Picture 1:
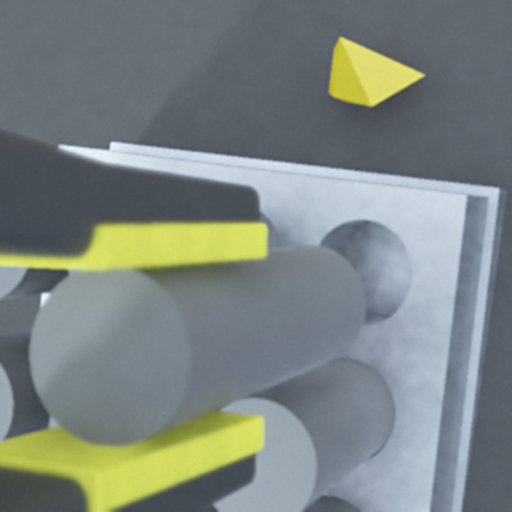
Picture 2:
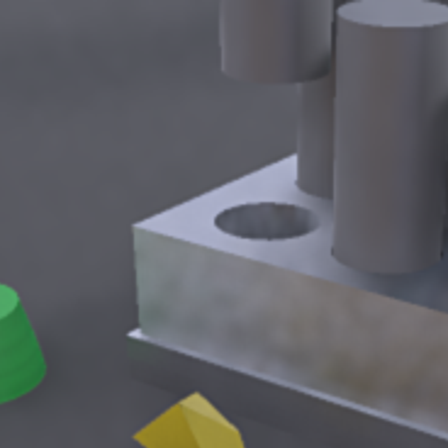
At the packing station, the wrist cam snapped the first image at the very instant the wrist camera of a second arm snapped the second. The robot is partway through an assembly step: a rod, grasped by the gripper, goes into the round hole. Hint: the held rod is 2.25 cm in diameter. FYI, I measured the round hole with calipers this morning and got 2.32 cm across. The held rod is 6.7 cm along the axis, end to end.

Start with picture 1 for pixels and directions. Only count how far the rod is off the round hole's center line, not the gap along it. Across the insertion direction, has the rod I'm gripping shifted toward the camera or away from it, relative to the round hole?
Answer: It has shifted away from the camera.
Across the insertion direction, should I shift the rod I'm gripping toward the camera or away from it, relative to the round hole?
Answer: I should shift it toward the camera.
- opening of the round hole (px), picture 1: (361, 272)
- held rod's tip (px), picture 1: (309, 304)
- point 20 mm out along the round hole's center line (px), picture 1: (329, 278)
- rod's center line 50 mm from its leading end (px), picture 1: (178, 337)
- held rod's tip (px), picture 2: (276, 69)
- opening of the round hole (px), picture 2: (267, 220)
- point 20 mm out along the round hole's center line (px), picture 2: (266, 126)
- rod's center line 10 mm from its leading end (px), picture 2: (275, 16)
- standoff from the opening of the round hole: 30.4 mm
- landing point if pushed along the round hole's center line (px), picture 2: (276, 215)
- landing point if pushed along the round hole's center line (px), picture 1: (361, 291)
